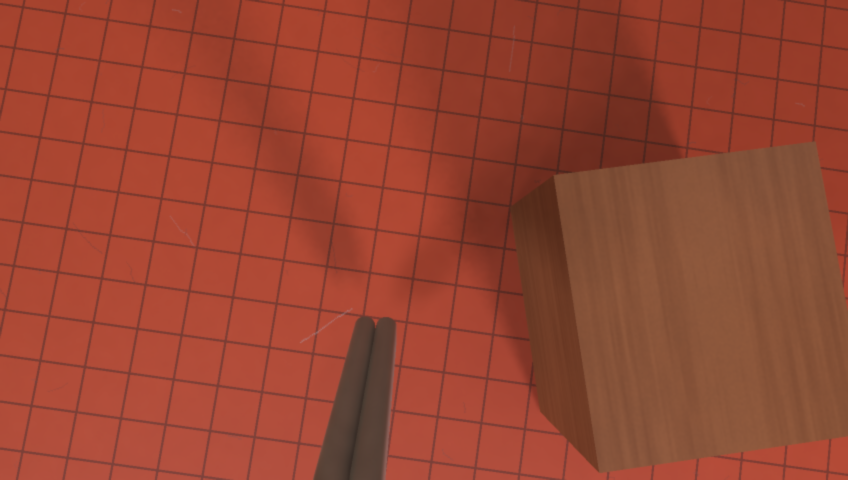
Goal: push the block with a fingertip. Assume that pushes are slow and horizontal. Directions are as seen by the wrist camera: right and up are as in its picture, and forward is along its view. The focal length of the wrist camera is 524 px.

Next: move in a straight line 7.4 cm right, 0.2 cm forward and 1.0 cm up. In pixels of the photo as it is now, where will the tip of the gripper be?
[627, 298]

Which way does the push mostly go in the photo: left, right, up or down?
right

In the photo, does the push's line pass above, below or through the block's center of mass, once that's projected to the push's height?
Through it

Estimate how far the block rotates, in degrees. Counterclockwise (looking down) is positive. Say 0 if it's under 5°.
0

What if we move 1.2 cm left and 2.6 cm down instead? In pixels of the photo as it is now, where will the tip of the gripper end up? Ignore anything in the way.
[335, 424]
